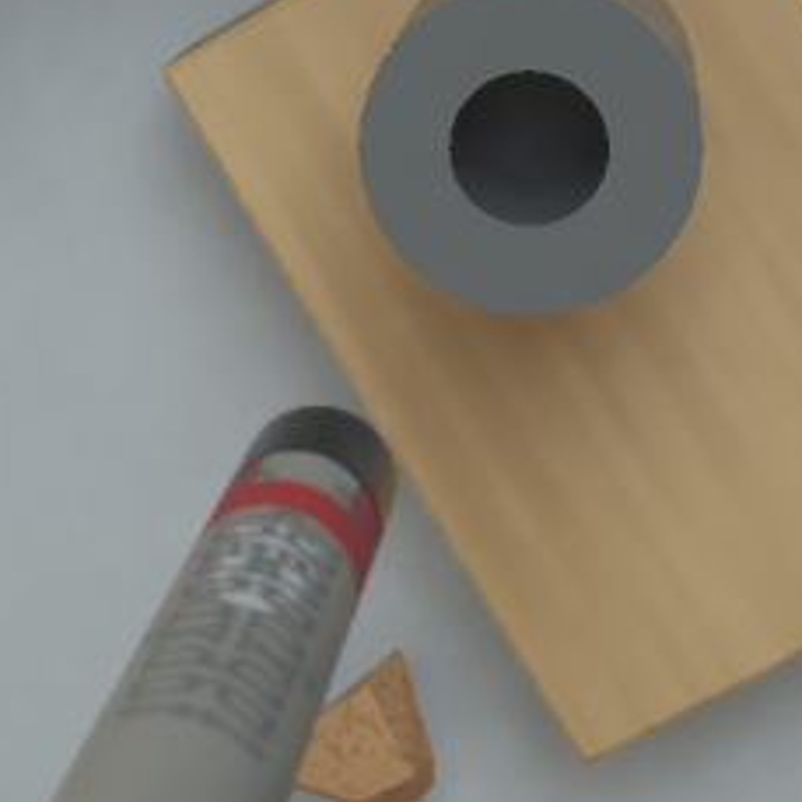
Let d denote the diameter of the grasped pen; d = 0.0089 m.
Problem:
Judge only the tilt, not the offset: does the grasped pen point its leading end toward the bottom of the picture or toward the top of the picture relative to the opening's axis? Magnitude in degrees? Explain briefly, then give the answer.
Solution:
Leading end at (321, 476)
50 mm back along its center line: (198, 748)
If it were straight, that would be at (217, 750)
The difference has a component of 0.9 px toward the top of the picture
At about 21.84 px/mm, that's 0.9 / 21.84 = 0.0 mm
Its rear end leans asin(0.0 / 50) = 0° that way
Final answer: 0°

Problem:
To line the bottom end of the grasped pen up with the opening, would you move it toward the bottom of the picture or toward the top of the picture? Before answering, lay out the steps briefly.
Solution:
Leading end at (321, 476), opening at (528, 148)
Gap along the axis ≈ 66.4 mm
Pushed straight in, it lands at (400, 268)
Its miss has a component of 124.2 px toward the bottom of the picture
Scale that way ≈ 12.89 px/mm
Offset = 124.2 / 12.89 = 9.6 mm
Final answer: up
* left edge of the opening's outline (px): (449, 146)
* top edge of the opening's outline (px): (531, 70)
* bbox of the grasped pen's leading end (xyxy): [262, 419, 380, 534]
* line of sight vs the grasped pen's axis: 15°
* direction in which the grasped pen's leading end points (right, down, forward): [0.24, -0.14, 0.96]
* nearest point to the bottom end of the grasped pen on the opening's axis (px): (490, 321)
